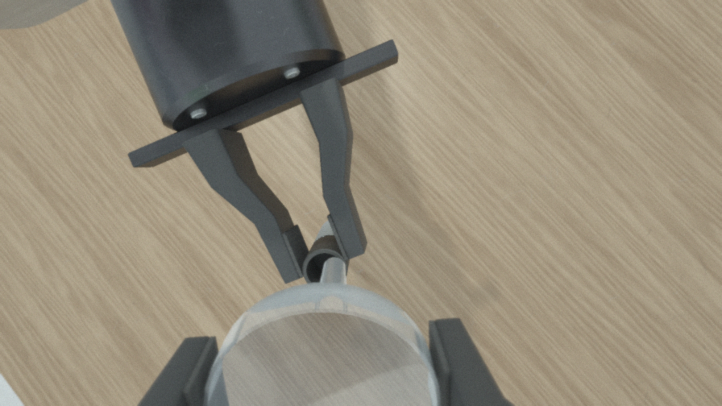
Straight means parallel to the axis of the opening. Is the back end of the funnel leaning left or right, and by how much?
Right, 5°

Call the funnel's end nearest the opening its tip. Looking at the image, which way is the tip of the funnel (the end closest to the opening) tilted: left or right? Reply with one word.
left

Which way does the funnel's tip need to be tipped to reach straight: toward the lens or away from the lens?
Away from the lens, by 7°.

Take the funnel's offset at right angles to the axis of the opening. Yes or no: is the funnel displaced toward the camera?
Yes

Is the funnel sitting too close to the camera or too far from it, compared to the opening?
Too close

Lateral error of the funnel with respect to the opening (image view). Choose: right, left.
Right

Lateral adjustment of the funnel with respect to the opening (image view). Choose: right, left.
Left
